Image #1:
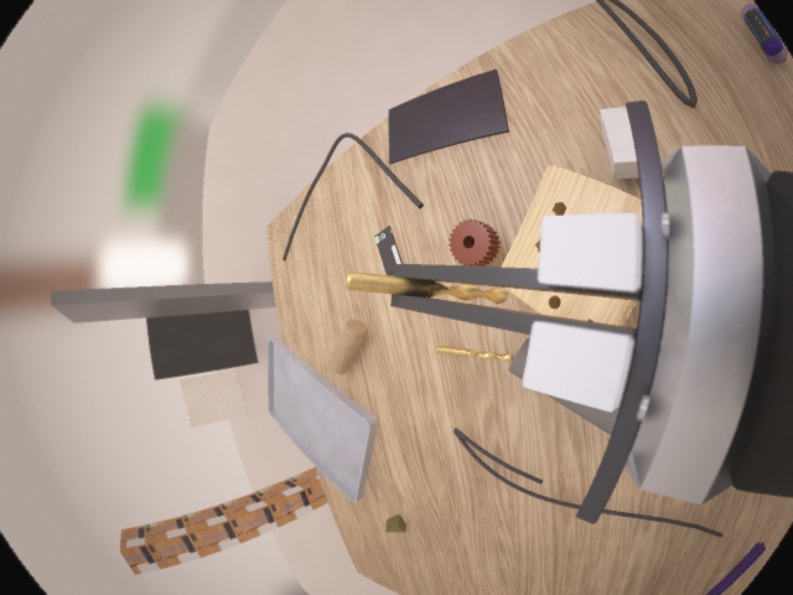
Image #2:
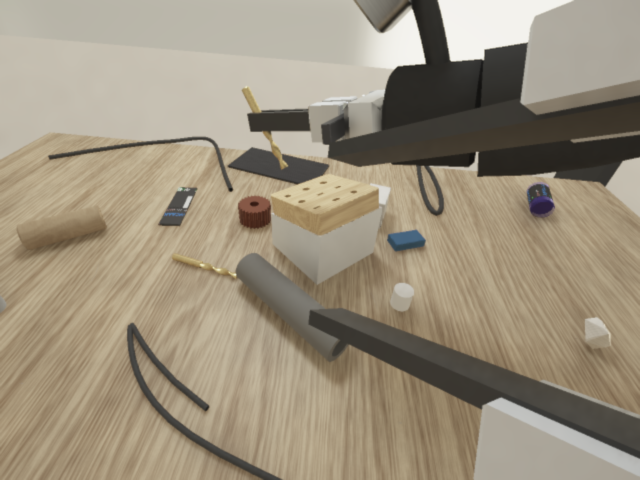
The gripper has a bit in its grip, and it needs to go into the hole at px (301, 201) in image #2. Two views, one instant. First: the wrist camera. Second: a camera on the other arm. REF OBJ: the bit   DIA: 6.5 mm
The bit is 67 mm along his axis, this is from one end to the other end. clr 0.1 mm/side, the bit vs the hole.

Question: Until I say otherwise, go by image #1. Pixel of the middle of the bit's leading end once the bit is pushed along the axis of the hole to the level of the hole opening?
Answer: [533, 300]
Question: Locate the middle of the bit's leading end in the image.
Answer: [505, 297]
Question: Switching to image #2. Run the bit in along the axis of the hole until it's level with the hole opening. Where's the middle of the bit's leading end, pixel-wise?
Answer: [289, 200]
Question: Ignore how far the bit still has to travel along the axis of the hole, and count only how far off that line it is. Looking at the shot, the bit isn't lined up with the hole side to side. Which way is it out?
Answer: Left
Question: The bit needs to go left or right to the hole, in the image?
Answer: Right
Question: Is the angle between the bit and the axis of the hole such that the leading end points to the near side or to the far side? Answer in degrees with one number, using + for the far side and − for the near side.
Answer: -11
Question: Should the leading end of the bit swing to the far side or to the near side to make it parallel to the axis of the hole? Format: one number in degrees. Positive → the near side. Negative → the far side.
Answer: -11
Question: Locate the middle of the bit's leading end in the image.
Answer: [284, 167]
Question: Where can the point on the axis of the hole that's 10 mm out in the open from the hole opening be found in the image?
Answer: [300, 190]
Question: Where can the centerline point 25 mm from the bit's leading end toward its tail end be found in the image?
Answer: [270, 139]
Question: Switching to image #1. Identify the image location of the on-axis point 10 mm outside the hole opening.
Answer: [547, 301]
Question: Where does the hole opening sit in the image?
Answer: [554, 302]
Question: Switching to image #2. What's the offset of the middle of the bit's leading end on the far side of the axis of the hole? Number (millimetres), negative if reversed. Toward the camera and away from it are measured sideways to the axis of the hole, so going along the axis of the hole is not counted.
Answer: 5.8
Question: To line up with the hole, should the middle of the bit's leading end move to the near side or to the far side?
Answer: Near side
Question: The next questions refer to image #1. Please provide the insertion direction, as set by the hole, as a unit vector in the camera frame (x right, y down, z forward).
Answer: [0.79, 0.08, 0.60]
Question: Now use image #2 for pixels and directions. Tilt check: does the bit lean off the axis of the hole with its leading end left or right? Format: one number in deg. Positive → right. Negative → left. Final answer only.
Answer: 19
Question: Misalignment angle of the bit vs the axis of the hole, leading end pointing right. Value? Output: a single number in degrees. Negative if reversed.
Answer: 19
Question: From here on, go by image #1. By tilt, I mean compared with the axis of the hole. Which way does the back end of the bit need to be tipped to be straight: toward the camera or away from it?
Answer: The back end needs to be tipped toward the camera.
